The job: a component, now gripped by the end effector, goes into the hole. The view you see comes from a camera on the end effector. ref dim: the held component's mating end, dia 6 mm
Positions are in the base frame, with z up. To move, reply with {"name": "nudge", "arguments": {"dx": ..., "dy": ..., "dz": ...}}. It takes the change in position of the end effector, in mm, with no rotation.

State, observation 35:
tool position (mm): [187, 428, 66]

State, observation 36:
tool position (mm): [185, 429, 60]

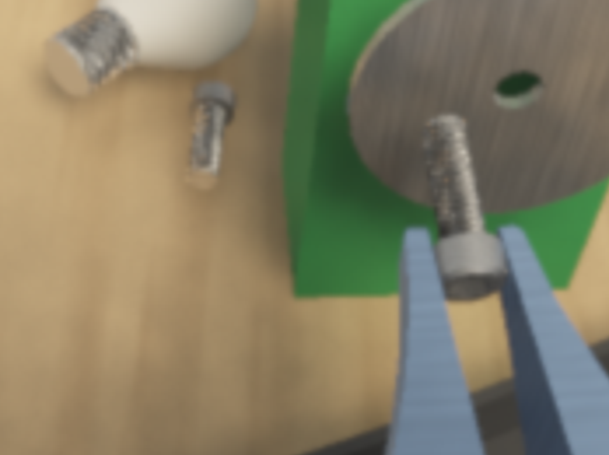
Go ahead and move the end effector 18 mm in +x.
{"name": "nudge", "arguments": {"dx": 18, "dy": 0, "dz": 0}}
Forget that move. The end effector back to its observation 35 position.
{"name": "nudge", "arguments": {"dx": 2, "dy": -1, "dz": 6}}
